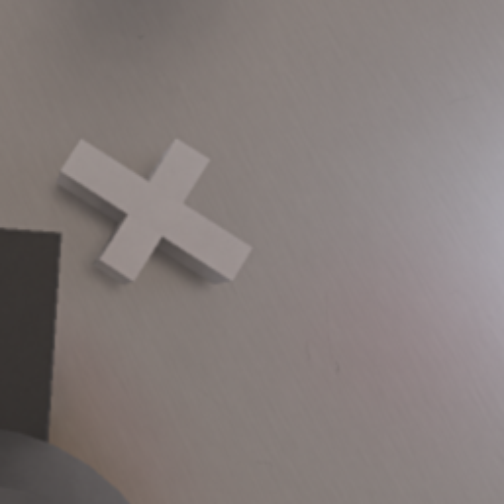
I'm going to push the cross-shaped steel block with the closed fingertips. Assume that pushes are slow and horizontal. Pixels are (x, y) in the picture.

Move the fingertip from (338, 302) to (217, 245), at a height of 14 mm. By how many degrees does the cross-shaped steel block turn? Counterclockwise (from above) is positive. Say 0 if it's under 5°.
0
